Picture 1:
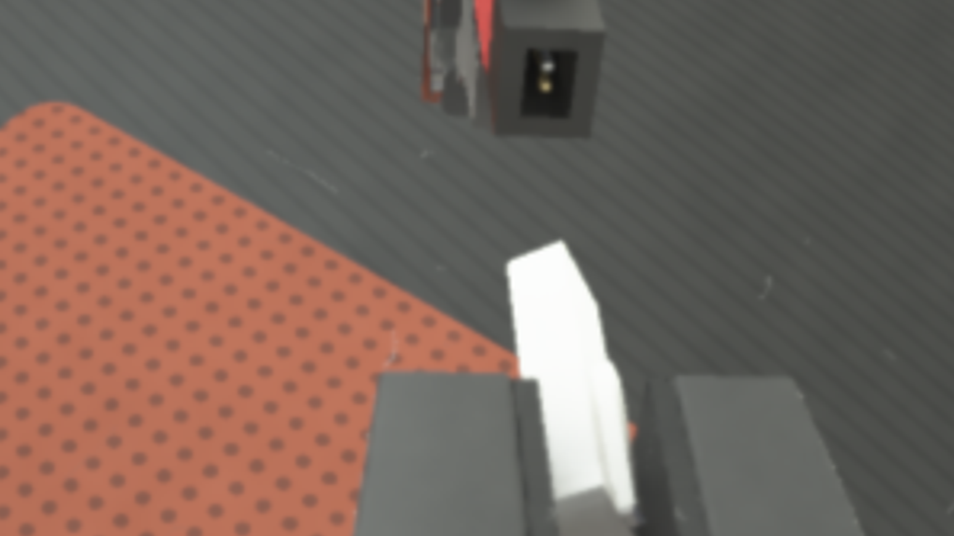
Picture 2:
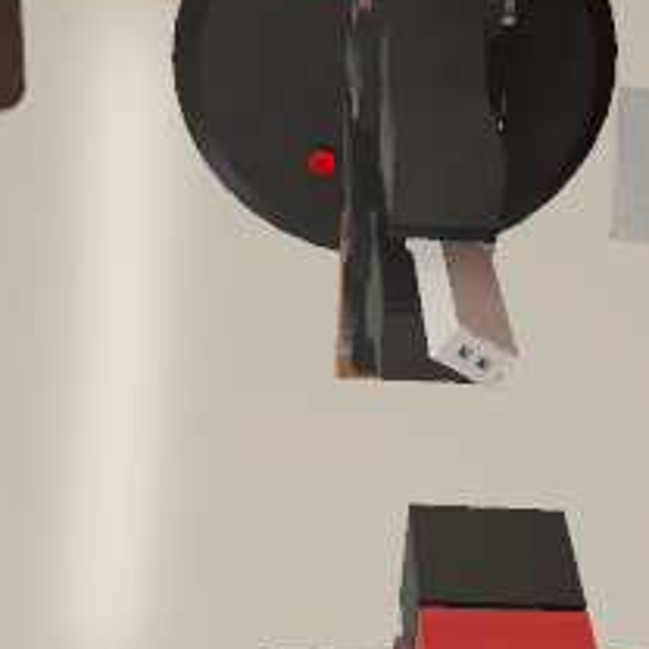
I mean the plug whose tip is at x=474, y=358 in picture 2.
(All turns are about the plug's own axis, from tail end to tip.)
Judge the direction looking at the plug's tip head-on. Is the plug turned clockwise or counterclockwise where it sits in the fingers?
clockwise
